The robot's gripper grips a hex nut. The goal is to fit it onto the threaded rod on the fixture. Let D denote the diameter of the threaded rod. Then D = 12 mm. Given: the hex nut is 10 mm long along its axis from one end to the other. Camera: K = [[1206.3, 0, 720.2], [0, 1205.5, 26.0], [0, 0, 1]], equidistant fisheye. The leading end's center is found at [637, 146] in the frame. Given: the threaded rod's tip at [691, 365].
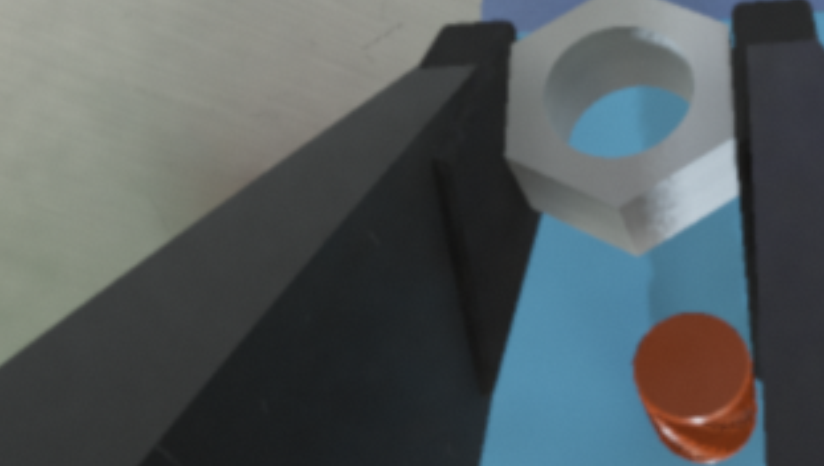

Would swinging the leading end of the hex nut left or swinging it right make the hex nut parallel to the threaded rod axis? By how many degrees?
Left, 2°
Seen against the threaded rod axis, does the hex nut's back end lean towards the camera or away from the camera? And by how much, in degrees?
Away, 2°
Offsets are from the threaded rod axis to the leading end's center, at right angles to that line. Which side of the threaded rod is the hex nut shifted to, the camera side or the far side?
The far side, 16 mm.
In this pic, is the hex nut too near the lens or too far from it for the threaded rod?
Too far
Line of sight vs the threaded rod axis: 18°
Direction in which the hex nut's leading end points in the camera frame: [0.10, 0.56, 0.82]
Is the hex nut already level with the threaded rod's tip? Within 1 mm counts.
No
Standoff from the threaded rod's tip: 16 mm
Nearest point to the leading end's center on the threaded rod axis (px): [675, 311]
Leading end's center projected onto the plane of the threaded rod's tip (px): [656, 218]
